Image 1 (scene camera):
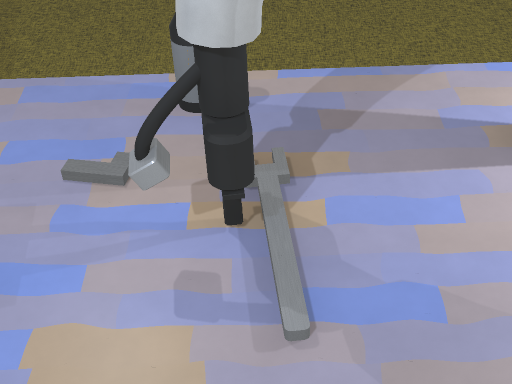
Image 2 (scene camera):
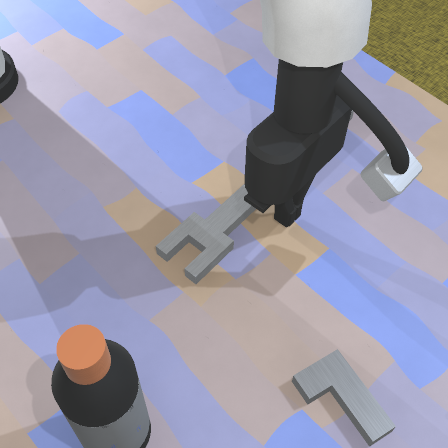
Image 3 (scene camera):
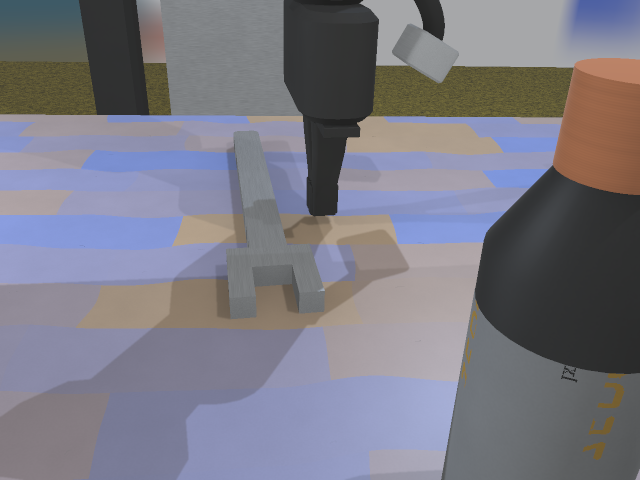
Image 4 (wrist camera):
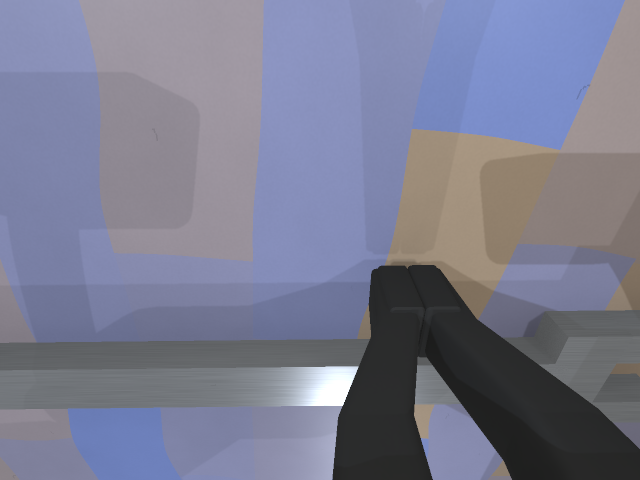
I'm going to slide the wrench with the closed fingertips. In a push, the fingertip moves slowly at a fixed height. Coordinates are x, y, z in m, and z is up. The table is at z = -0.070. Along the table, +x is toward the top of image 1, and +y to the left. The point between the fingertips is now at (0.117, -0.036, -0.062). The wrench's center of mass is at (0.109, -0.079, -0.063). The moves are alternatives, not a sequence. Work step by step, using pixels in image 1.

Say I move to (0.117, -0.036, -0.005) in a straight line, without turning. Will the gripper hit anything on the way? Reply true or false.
Path of the gripper's tip: (233, 217) to (229, 173)
Height above the table: 0.008 m to 0.065 m
Nothing is in the way.
Answer: false

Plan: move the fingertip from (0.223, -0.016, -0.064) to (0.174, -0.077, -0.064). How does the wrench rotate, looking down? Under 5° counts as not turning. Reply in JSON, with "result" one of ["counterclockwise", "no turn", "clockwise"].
Center of mass: (275, 223)
Path: (218, 158) to (272, 183)
Looking along the push, its line passes 0.049 m left of the center of mass.
Pushing on the left turns it clockwise.
Answer: {"result": "clockwise"}

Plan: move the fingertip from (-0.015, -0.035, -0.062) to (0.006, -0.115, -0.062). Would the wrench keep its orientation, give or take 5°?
Center of mass: (275, 223)
Path: (229, 315) to (319, 296)
Looking along the push, its line passes 0.109 m right of the center of mass.
Pushing on the right turns it counterclockwise.
Answer: No.
